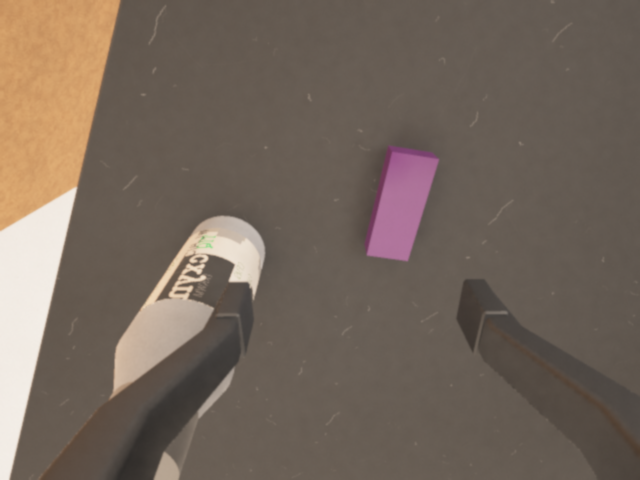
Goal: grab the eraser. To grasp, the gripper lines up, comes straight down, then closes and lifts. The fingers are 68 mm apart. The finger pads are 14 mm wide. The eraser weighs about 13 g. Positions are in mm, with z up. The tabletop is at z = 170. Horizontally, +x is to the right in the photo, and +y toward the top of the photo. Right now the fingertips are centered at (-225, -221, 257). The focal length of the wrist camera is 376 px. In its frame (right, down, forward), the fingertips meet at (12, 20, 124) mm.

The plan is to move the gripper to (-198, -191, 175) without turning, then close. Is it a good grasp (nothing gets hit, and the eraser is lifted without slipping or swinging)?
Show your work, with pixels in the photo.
Open fingertips: (332, 148) and (473, 146)
Their height above the table: 5 mm
Way in: clear.
The fingers overlap it by 7 mm from their tips.
Width at the pads: 22 mm
Once gripped, the pads press on it head-on.
Weight: about 13 g
Center of mass: (398, 205), 27 mm horizontally from the middle of where it's gripped
The pads can hold that.
Answer: Yes
